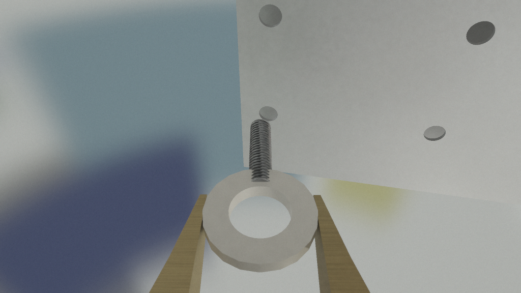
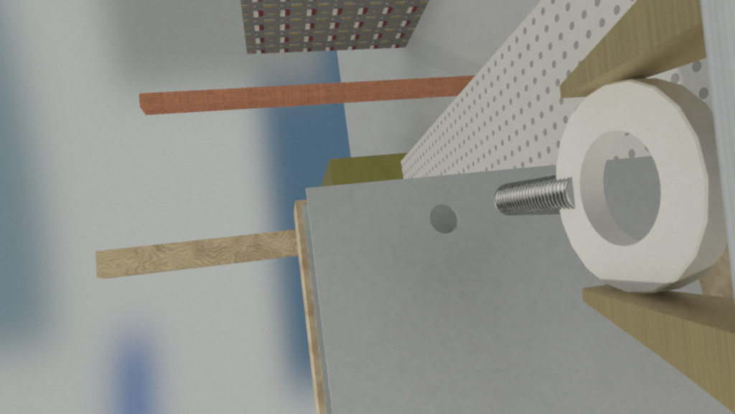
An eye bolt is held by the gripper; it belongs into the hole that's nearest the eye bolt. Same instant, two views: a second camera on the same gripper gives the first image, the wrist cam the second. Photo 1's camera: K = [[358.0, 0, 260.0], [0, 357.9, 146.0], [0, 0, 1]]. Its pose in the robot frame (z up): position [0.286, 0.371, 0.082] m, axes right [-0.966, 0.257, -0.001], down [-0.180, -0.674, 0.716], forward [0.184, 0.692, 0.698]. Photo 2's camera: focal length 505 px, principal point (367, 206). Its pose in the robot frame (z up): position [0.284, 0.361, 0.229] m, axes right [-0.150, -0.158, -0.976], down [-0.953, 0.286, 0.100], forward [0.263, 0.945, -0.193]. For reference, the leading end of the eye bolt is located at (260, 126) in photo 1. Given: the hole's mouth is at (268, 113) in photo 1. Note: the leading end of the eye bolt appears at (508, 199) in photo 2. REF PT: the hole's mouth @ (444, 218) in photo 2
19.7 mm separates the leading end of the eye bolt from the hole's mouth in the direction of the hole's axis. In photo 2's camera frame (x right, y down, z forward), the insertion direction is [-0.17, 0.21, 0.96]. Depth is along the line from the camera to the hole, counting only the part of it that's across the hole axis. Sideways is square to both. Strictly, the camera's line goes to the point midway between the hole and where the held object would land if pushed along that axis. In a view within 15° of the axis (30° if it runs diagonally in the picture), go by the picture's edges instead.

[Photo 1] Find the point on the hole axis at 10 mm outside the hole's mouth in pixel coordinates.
(264, 128)
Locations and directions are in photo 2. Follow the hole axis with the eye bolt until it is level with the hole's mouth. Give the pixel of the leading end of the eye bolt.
(477, 215)
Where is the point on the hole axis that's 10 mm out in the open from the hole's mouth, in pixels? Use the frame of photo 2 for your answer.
(456, 211)
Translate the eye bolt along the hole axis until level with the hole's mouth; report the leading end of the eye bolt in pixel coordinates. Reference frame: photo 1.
(269, 96)
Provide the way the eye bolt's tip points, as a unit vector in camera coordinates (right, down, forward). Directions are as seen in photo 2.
[-0.20, 0.04, 0.98]
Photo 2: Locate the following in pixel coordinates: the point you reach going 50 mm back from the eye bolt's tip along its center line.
(672, 182)
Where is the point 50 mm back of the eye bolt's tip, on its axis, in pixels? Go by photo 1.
(260, 241)
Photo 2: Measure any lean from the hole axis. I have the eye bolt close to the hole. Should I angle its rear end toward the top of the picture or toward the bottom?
Top
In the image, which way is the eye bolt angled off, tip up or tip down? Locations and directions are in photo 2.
Tip up
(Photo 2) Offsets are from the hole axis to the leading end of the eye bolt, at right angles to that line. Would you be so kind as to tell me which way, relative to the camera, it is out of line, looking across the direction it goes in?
Away from the camera
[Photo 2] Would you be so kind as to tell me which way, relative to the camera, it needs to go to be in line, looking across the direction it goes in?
Toward the camera
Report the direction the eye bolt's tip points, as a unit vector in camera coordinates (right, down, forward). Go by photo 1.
[0.00, -0.69, 0.73]
